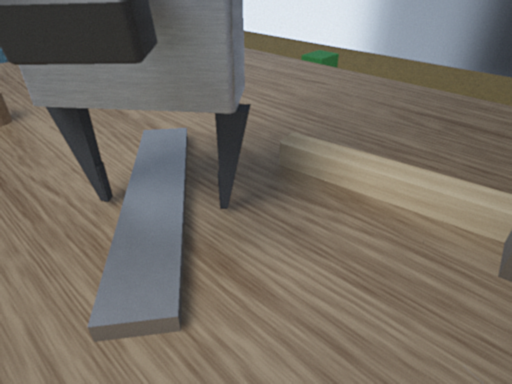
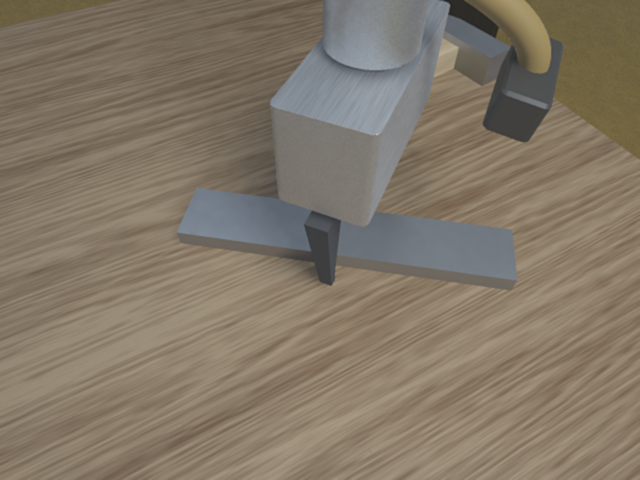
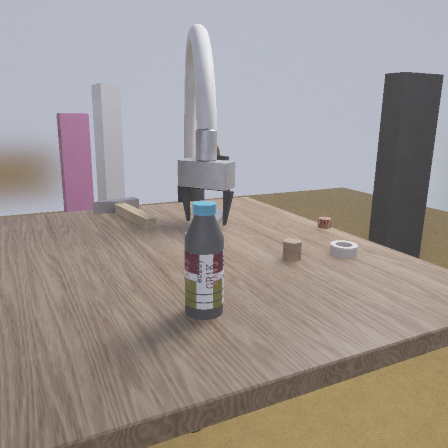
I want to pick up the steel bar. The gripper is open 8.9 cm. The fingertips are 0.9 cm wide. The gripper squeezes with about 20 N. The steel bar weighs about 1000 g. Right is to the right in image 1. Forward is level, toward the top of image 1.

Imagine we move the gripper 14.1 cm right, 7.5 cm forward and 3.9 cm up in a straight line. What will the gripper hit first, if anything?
The steel bar
